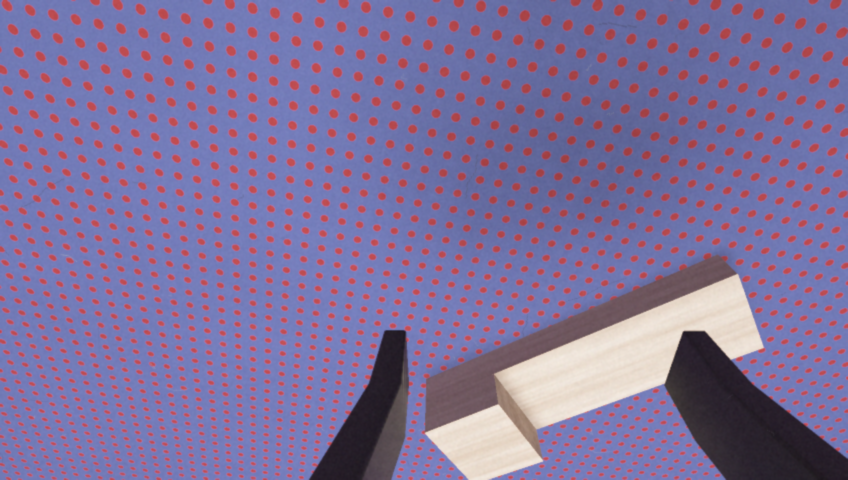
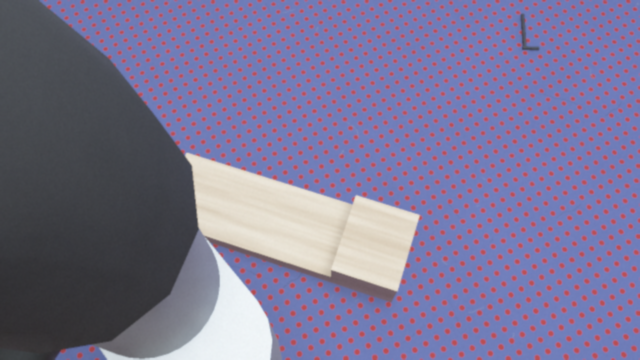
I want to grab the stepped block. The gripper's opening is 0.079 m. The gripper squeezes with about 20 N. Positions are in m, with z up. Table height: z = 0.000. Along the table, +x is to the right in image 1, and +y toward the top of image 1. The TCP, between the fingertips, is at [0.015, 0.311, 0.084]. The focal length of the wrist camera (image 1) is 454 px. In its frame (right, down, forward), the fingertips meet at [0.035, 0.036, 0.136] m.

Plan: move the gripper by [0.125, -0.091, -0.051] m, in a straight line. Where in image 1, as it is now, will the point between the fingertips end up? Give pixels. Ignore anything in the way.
[749, 423]

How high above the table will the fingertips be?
0.032 m

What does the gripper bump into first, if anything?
Nothing

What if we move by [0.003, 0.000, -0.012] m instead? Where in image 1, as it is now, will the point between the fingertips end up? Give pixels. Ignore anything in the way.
[541, 333]

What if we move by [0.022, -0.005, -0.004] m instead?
[604, 363]

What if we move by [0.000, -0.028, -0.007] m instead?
[524, 404]
